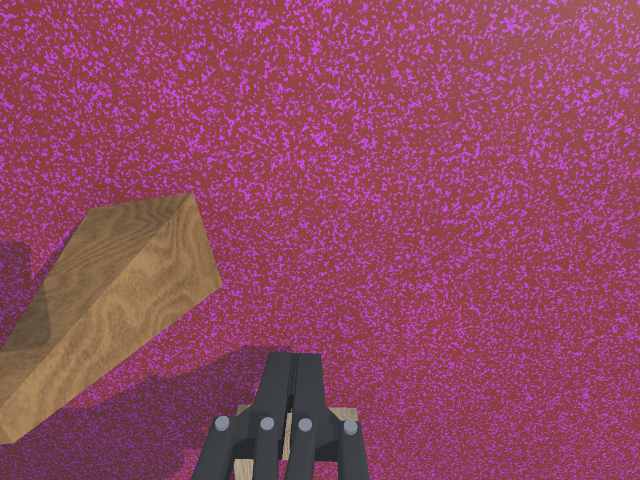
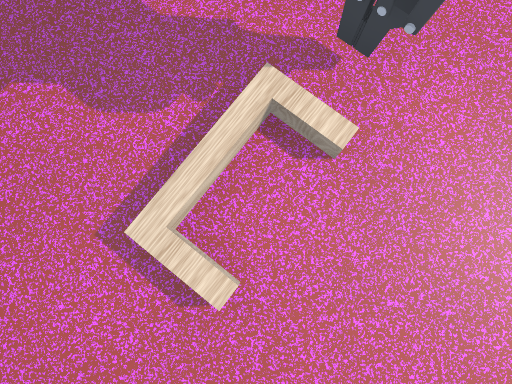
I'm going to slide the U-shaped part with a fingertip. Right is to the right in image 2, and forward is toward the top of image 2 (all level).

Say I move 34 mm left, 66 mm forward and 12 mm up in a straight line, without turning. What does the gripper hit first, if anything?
The pyramid
